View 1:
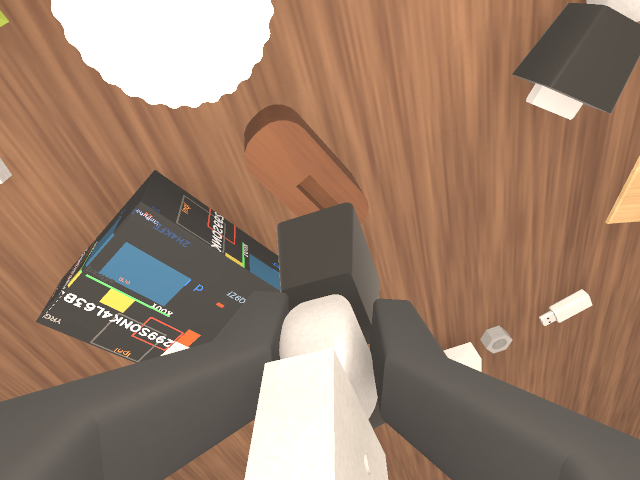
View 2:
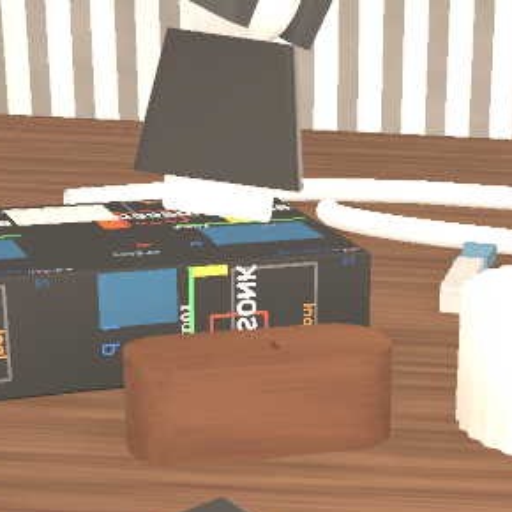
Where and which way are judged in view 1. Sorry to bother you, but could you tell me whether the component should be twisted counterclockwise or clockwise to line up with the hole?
Counterclockwise
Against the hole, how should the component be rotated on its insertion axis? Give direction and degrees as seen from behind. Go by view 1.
Anticlockwise 20°
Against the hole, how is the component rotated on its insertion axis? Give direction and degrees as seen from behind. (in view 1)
Clockwise 20°
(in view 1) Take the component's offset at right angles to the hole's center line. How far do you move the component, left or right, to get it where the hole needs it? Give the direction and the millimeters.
2.6 mm right
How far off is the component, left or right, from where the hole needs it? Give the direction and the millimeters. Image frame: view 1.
2.6 mm left
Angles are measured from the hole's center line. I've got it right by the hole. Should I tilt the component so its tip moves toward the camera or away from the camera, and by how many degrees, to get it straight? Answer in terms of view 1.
Tip toward the camera, 5°
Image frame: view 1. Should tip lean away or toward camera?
toward
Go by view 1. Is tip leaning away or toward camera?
away
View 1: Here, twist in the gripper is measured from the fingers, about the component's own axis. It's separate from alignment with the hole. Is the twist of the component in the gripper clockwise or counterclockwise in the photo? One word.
counterclockwise
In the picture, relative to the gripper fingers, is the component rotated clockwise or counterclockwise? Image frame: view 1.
It's rotated counterclockwise.
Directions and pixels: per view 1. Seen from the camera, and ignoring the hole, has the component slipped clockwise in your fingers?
No
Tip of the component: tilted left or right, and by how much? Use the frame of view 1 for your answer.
Right by 10°
